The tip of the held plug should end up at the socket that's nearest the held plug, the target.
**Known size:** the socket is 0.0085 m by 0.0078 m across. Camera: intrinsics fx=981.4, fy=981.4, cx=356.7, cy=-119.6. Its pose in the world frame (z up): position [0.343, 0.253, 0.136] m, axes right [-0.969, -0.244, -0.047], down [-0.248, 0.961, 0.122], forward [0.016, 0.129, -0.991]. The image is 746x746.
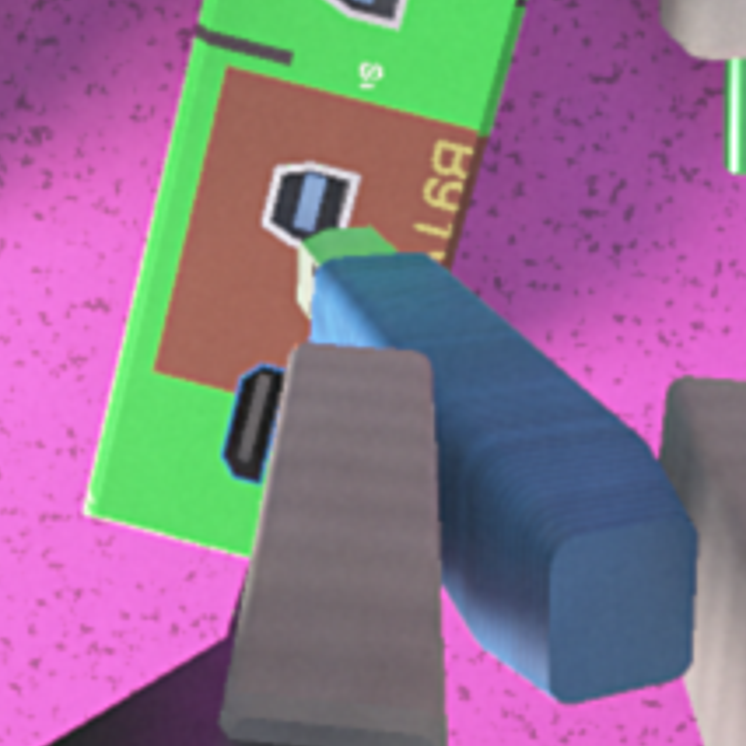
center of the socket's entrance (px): (309, 206)
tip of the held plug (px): (333, 268)
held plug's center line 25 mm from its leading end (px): (429, 380)
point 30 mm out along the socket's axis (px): (274, 369)
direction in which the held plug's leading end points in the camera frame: [-0.31, 0.04, 0.95]
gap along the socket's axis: 12.3 mm
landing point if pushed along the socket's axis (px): (341, 212)
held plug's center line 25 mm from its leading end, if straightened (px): (309, 439)
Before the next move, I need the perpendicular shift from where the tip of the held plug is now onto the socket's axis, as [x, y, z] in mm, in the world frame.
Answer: [3.7, 0.3, 0.0]
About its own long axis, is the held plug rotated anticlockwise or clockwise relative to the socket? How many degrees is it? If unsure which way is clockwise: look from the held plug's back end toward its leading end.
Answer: 10° anticlockwise
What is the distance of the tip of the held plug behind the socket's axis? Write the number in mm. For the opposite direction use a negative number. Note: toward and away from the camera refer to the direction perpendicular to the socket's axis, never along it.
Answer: 0.0
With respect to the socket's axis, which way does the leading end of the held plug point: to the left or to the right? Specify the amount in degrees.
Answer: 19° left
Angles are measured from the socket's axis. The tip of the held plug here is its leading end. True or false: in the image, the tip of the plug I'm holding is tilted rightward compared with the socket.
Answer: False
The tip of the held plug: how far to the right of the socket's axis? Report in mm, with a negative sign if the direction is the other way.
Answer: +3.7
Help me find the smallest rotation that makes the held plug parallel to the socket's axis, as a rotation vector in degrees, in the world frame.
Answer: [-14, 18, 0]
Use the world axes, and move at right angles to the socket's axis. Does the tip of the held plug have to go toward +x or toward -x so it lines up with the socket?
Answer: +x
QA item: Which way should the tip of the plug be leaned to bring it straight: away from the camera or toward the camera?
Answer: The tip should be leaned 13° toward the camera.
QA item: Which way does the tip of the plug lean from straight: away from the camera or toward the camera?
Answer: The tip leans 13° away from the camera.
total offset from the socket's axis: 3.7 mm
